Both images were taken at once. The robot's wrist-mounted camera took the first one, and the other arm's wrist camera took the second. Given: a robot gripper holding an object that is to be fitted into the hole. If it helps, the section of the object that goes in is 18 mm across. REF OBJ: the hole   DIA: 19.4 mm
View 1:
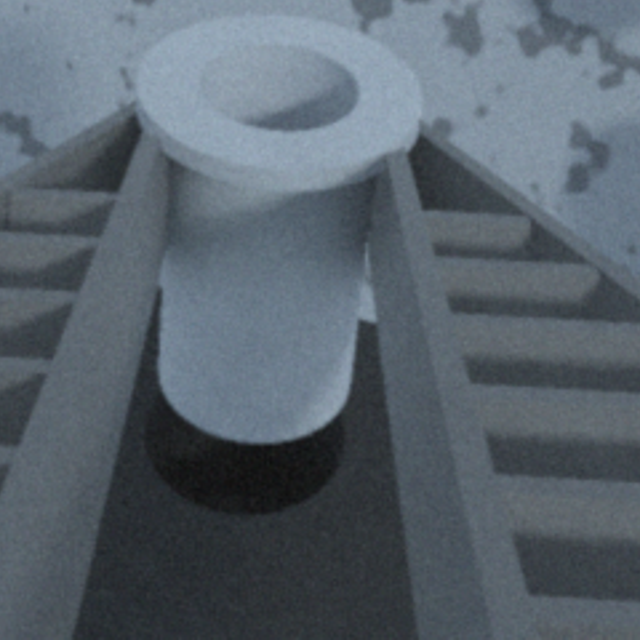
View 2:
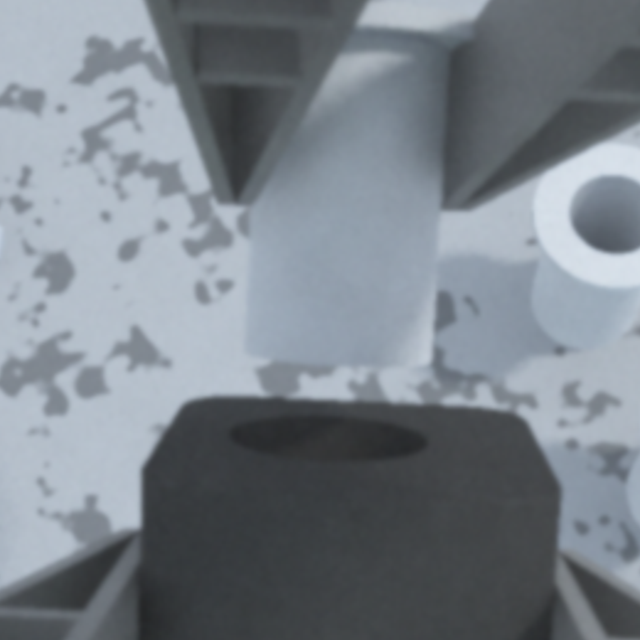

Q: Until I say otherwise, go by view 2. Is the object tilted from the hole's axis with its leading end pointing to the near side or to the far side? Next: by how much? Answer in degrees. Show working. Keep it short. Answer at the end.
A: If it were straight, the object would be seen about 80° from end-on
It's seen about 84° from end-on
Its tail end leans 84 - 80 = 4° to the far side, so its leading end points to the near side
Final answer: Near side, 4°
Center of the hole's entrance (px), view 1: [245, 431]
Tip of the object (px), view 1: [254, 371]
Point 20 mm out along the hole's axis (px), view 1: [252, 276]
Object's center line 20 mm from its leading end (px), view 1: [269, 197]
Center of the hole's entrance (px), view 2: [328, 437]
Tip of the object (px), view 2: [337, 356]
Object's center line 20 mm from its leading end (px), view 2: [348, 145]
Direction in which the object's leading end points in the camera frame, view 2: [-0.05, 0.99, 0.11]
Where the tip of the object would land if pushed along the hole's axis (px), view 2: [333, 436]
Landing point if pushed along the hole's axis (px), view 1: [251, 429]
